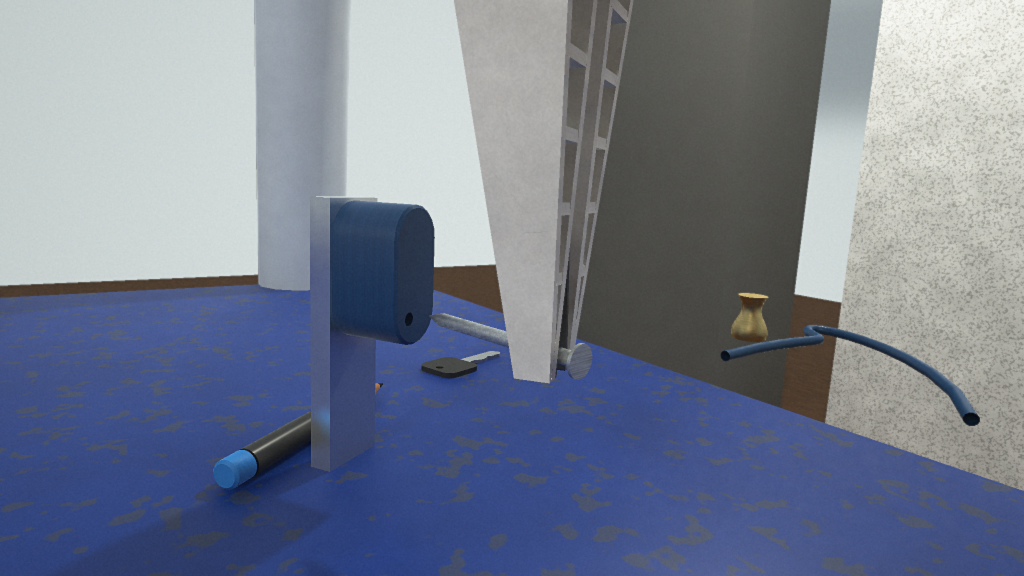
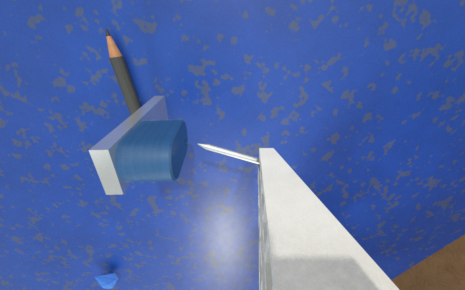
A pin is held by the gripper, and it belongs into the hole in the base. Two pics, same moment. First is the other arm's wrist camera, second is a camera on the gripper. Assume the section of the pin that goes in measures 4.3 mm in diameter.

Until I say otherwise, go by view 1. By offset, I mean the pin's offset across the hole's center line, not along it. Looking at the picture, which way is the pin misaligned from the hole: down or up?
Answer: Up

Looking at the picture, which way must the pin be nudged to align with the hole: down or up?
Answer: Down

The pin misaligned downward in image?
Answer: No

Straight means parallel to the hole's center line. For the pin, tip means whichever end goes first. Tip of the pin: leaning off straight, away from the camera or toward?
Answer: Away

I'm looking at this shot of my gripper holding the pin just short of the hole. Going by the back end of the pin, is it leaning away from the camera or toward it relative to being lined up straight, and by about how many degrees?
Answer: Toward the camera, 19°

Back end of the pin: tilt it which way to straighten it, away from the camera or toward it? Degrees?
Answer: Away from the camera, 19°

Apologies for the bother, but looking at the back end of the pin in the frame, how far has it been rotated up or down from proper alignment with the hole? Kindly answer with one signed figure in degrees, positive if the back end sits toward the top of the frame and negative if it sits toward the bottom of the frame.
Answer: -6°

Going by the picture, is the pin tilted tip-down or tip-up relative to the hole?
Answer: tip-up

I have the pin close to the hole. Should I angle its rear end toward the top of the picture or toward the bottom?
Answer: Top
